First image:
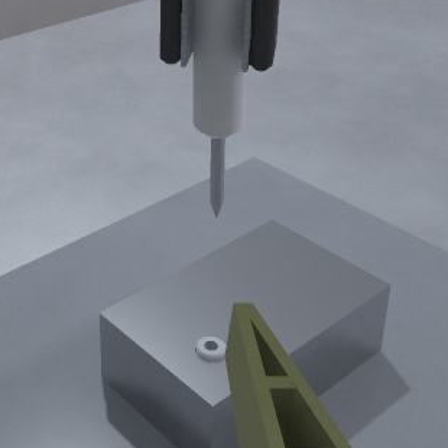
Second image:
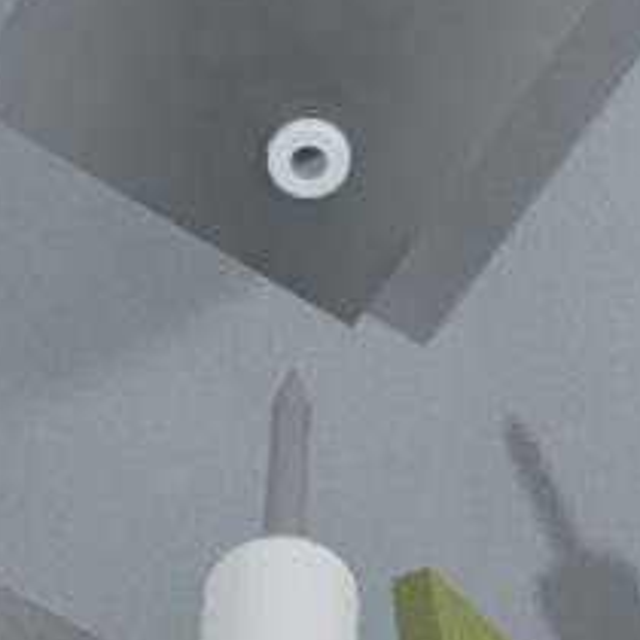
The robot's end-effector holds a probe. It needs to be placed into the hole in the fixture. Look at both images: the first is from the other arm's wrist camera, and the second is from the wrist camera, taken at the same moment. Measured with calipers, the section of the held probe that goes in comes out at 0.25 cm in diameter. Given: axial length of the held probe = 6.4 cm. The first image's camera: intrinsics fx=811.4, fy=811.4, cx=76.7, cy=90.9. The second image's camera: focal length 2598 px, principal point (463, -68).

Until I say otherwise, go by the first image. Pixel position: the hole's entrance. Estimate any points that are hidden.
(211, 345)

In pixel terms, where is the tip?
(216, 216)

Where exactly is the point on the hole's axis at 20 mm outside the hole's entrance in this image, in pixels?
(214, 265)

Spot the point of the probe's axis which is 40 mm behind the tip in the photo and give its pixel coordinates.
(220, 27)

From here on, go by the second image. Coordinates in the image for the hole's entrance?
(308, 163)

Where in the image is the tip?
(293, 370)

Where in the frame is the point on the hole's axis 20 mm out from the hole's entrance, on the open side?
(298, 283)

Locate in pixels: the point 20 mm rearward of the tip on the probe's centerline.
(282, 578)

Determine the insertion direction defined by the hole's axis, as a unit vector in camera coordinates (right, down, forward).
[-0.02, -0.33, 0.94]

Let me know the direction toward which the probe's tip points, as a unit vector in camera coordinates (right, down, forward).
[-0.03, -0.45, 0.89]

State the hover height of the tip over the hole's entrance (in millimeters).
31 mm

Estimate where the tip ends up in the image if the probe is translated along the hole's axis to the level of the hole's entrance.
(310, 168)

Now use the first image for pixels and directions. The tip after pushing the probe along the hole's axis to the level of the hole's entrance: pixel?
(211, 347)

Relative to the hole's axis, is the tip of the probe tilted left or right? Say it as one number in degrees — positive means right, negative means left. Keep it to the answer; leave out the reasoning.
0.9

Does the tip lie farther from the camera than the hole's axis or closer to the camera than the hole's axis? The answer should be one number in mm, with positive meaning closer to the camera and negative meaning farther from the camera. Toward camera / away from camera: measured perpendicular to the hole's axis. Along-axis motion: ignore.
0

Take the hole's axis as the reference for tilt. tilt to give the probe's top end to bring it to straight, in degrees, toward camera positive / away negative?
-7.4°

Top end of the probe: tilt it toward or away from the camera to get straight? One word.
away

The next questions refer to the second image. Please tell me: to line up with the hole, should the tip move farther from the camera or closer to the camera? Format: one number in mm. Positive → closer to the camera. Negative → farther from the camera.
0

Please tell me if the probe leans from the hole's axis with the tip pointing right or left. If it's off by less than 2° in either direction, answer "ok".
ok

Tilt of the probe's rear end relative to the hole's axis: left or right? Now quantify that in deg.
right, 1.0°
